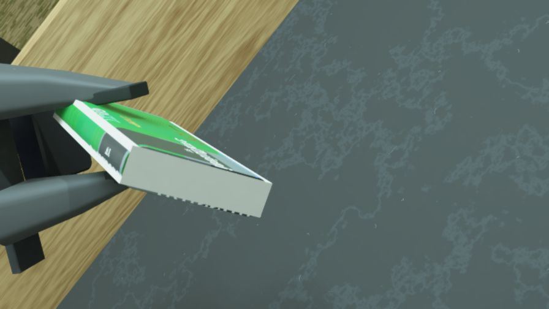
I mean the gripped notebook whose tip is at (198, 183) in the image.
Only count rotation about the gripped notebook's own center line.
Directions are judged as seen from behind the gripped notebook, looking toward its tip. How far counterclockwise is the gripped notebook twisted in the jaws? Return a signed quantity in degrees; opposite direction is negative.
29
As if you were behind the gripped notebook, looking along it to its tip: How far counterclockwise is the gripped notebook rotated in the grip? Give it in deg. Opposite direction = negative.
29
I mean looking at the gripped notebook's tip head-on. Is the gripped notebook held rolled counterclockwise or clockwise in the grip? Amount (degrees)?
29° clockwise
